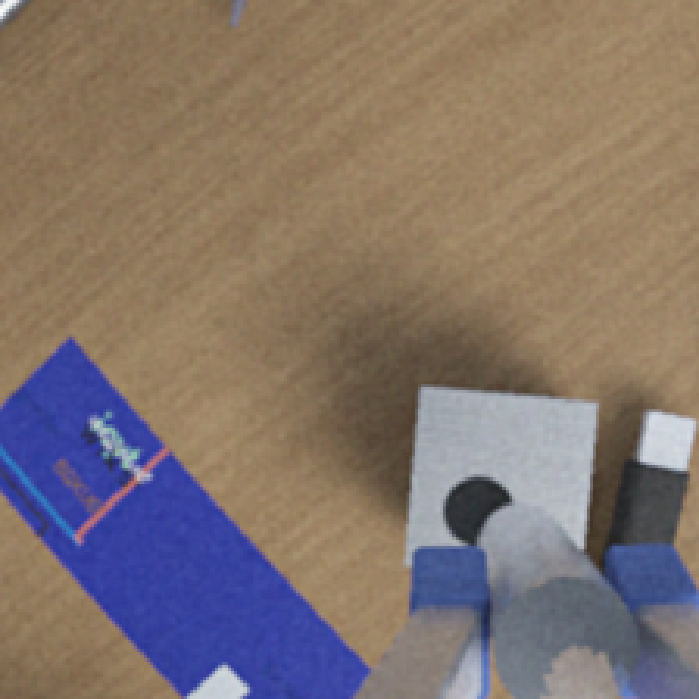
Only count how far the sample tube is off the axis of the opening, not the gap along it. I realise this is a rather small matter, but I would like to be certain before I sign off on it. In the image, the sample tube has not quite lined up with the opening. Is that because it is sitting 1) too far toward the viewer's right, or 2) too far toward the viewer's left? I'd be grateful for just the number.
1

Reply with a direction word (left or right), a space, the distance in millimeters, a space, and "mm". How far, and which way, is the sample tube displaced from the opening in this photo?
right 5.8 mm

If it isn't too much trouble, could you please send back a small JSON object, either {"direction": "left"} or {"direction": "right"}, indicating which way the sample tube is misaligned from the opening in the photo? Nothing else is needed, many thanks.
{"direction": "right"}
